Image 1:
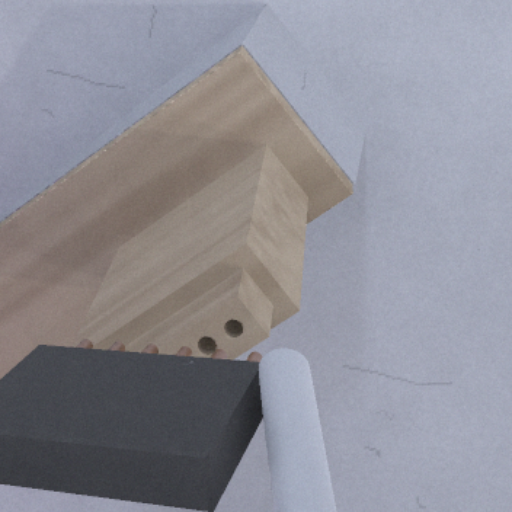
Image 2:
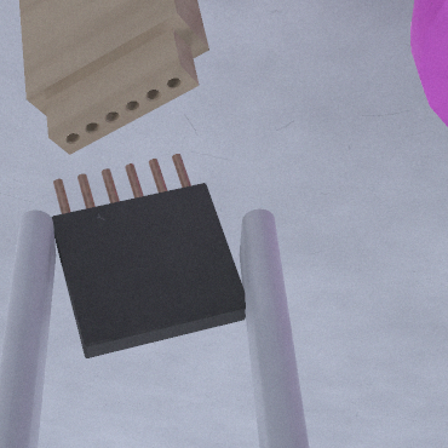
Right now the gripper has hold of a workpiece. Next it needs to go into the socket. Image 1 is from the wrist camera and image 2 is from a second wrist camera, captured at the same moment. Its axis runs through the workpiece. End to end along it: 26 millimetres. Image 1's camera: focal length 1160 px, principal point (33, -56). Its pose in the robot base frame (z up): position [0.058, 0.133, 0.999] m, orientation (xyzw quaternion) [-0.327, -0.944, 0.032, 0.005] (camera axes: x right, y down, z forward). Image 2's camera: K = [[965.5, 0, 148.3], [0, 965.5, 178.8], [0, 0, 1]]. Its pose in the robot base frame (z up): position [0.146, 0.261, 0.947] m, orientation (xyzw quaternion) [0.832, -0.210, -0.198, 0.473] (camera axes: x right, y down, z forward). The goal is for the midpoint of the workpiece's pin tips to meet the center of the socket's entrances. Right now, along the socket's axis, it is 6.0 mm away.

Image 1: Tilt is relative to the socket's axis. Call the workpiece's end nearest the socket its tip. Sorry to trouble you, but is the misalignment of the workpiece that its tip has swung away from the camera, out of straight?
Yes

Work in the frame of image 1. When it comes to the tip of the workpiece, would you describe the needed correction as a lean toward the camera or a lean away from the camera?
Toward

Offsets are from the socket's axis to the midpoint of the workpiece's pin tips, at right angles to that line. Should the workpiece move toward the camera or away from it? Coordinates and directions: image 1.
away

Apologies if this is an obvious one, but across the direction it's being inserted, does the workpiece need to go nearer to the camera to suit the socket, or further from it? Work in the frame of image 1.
further

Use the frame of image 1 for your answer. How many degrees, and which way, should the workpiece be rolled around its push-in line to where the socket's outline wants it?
33.4° counterclockwise.

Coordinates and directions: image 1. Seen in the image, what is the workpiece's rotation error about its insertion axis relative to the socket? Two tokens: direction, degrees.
clockwise 33.4

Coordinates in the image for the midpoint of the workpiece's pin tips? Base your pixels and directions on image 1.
(168, 351)

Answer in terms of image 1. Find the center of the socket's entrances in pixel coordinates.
(167, 372)

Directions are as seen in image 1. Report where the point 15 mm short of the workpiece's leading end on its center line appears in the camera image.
(119, 411)

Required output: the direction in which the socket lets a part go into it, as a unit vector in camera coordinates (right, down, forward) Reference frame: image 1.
[0.25, -0.13, 0.96]

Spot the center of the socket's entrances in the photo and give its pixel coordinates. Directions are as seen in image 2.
(122, 112)

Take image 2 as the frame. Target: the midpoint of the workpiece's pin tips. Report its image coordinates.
(117, 168)

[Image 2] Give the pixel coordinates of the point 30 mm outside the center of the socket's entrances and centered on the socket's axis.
(150, 290)

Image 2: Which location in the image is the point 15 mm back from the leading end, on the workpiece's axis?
(145, 259)

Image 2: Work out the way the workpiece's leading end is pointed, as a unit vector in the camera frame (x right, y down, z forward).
[-0.26, -0.82, 0.50]

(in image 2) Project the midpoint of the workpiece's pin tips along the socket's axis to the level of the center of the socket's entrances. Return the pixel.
(113, 137)

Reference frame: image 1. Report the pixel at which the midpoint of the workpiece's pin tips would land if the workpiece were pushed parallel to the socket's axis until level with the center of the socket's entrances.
(176, 324)
